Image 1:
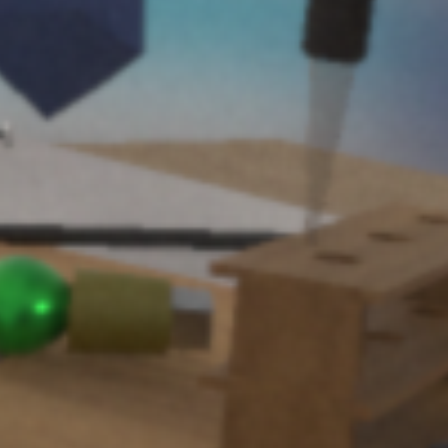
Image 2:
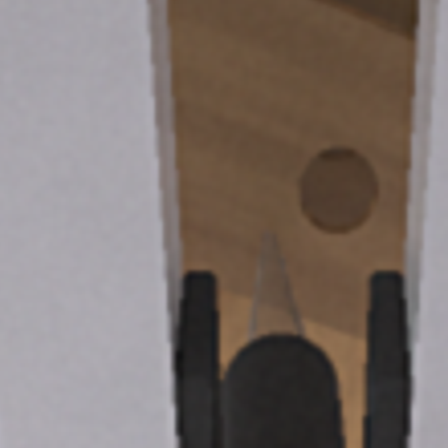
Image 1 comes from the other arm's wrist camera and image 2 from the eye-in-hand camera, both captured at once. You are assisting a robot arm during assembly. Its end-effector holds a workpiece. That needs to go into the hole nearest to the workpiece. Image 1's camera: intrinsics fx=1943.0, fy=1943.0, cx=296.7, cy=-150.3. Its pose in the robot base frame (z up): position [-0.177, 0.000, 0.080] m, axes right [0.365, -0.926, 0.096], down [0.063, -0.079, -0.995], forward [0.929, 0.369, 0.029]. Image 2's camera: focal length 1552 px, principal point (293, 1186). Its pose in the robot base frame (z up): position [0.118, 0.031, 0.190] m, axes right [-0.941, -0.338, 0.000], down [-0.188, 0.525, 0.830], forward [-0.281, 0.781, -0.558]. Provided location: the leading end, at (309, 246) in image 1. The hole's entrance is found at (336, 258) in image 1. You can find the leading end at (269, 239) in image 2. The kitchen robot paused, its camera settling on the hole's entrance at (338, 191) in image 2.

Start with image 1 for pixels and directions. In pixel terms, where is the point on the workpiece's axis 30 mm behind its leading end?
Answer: (334, 46)
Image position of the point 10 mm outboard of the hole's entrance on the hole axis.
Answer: (343, 189)
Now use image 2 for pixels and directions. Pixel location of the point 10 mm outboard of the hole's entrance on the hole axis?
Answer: (340, 243)
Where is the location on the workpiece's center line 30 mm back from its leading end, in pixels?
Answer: (280, 398)
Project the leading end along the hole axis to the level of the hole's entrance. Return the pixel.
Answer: (269, 238)
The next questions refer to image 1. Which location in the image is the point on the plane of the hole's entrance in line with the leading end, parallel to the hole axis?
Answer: (309, 247)
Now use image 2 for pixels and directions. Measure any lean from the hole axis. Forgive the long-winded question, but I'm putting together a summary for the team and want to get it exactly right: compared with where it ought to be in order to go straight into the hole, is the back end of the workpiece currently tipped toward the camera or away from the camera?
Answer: Toward
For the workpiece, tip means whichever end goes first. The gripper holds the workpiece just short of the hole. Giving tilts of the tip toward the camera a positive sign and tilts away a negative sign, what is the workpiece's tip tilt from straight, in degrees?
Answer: -1.7°
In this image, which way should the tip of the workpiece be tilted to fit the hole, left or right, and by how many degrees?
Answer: Right, 2.3 degrees
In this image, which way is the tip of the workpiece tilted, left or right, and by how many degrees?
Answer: Left, 2.3 degrees
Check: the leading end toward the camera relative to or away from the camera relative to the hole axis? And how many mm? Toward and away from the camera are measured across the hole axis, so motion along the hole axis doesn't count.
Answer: Away, 4.1 mm
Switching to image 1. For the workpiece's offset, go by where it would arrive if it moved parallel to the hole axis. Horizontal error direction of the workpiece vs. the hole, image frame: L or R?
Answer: L
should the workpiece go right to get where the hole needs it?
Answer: yes
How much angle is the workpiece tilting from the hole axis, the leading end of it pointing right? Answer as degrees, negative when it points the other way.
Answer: -1.7
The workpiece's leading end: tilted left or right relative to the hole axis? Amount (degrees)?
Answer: Left, 1.7°
